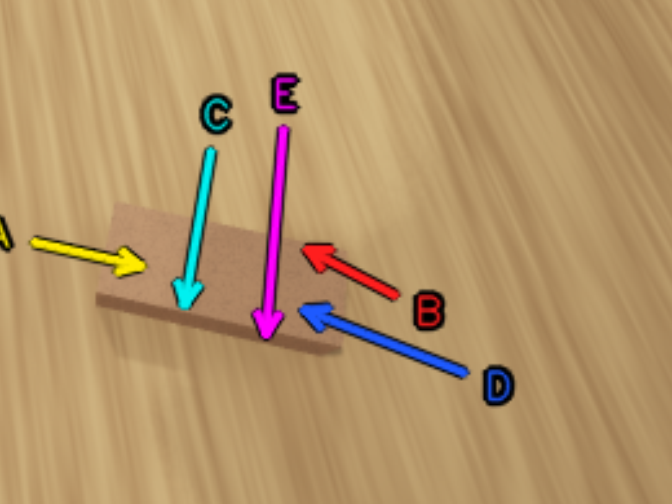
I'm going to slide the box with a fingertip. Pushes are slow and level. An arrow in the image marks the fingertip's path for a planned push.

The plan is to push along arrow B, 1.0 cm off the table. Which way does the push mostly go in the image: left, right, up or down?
left

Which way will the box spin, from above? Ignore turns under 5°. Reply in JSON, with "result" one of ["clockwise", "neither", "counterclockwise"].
{"result": "counterclockwise"}
